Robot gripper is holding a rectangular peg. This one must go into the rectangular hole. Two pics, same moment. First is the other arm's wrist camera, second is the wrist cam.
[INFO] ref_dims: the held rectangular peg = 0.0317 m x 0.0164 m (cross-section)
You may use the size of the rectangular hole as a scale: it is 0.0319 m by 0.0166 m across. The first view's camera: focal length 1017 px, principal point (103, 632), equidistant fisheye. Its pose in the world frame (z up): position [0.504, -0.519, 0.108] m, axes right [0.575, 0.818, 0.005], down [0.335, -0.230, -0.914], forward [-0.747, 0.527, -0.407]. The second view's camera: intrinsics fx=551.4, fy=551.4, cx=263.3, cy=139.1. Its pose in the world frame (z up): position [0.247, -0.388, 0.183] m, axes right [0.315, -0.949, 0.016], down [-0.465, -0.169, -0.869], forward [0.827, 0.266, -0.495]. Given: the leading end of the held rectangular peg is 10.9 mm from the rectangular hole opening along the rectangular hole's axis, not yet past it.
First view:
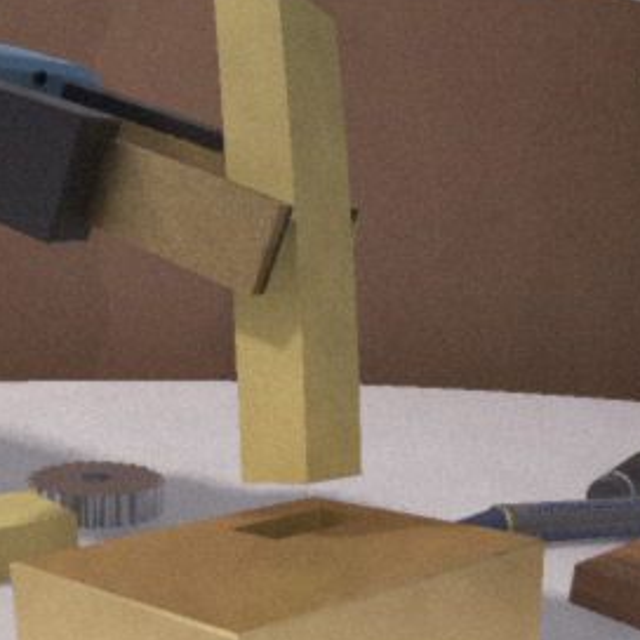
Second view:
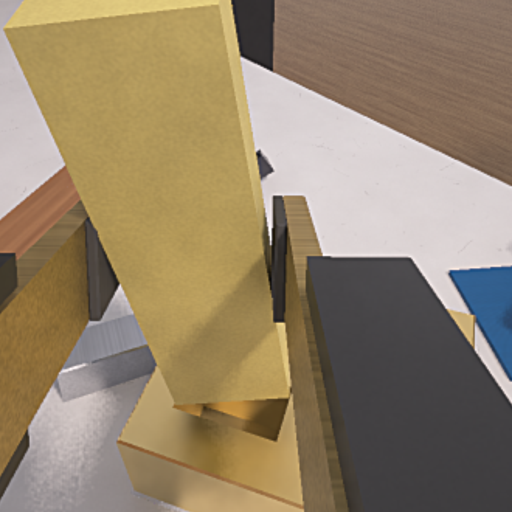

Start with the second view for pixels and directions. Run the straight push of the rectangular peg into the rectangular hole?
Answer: Not yet. Swing the rectangular peg's back end 6 degrees right, pivoting on its tip. Twist it 19 degrees clockwise, as seen from its back end. Shift the rectangular peg 0.7 mm left and 1.3 mm to the near side. Then push it straight in.

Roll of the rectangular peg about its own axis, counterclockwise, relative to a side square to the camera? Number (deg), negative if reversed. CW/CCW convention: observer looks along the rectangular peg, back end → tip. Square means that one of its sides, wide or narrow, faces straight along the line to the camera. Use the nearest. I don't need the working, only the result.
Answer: -17

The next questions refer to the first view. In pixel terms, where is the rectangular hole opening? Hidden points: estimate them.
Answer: (300, 523)

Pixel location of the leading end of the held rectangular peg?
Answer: (304, 479)

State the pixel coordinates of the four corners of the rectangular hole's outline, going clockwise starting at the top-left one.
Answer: (227, 529), (321, 508), (370, 517), (277, 539)

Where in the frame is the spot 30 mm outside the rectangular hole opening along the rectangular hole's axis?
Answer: (297, 397)

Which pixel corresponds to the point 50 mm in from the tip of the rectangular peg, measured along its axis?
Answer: (295, 267)

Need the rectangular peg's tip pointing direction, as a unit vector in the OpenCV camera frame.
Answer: [0.05, 0.98, 0.21]

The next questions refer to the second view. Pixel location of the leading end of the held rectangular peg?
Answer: (233, 372)

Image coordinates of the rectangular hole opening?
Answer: (233, 397)

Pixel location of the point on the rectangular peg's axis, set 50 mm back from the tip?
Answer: (200, 263)

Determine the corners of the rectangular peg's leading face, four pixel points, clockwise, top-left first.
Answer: (182, 350), (287, 342), (289, 397), (175, 405)

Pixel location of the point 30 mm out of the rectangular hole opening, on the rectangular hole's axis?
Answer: (227, 337)

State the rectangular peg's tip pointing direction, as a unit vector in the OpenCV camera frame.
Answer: [0.12, 0.77, 0.63]

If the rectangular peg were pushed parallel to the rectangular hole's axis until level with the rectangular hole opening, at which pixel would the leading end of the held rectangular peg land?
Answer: (235, 392)

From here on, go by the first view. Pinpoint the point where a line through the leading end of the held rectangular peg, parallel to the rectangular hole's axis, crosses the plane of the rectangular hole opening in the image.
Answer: (305, 523)

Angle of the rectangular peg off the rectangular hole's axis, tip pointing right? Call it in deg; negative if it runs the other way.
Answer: 0

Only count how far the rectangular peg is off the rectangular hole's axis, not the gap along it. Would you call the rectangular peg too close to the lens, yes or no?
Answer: Yes

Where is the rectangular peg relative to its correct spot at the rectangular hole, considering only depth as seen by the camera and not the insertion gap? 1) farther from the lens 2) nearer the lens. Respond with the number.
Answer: 2
